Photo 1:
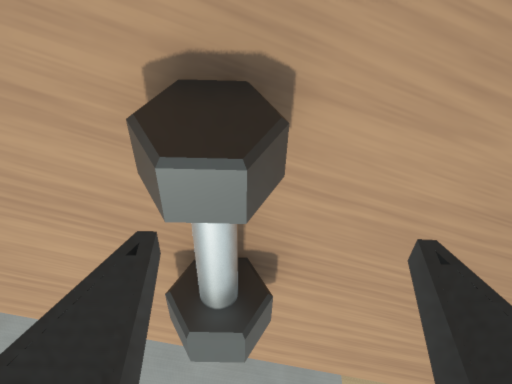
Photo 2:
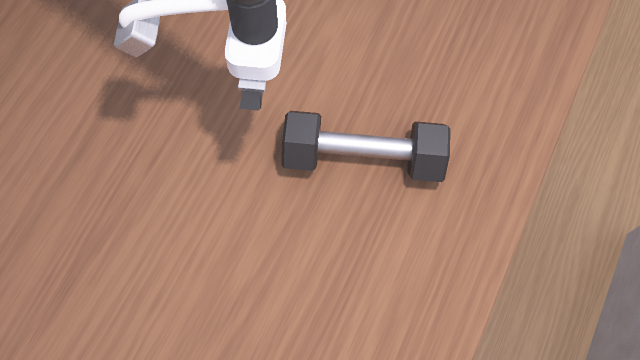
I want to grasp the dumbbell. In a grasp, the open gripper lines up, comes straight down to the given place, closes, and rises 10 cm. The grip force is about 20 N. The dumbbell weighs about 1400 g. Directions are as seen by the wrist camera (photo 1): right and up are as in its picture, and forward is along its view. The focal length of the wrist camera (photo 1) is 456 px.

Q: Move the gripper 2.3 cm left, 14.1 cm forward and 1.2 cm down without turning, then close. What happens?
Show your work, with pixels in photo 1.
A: Open fingertips: [171, 236] and [285, 239]
Their height above the table: 2.6 cm
Way in: clear.
The fingers overlap it by 1.6 cm from their tips.
Width at the pads: 2.4 cm
Once gripped, the pads press on it head-on.
Weight: about 1400 g
Center of mass: [215, 244], 0.2 cm horizontally from the middle of where it's gripped
The pads can hold that.
Answer: It's held firmly, and lifts cleanly.

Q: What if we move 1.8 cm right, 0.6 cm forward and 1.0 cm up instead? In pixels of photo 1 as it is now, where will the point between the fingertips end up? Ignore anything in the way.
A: [353, 205]

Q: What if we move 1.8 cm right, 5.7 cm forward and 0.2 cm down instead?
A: [324, 234]
